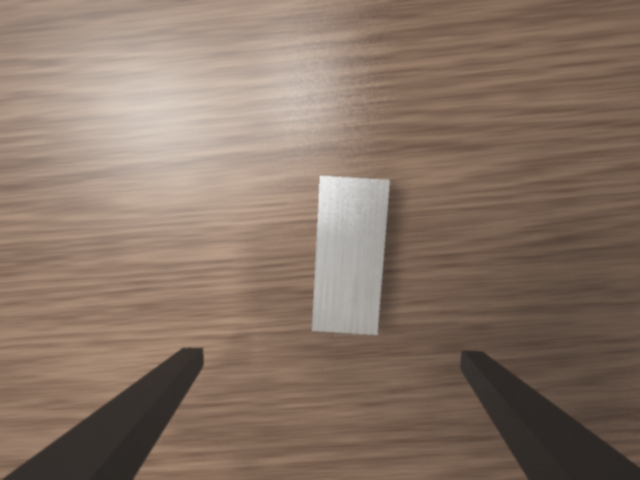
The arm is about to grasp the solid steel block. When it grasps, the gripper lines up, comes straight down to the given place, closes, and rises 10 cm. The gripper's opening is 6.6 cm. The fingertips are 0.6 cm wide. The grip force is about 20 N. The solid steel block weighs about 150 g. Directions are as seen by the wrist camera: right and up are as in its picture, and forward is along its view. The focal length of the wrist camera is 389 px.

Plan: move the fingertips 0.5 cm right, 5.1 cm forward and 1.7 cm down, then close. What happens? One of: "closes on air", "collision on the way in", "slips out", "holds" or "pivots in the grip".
closes on air

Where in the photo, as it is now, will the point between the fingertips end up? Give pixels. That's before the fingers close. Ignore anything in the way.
(341, 361)
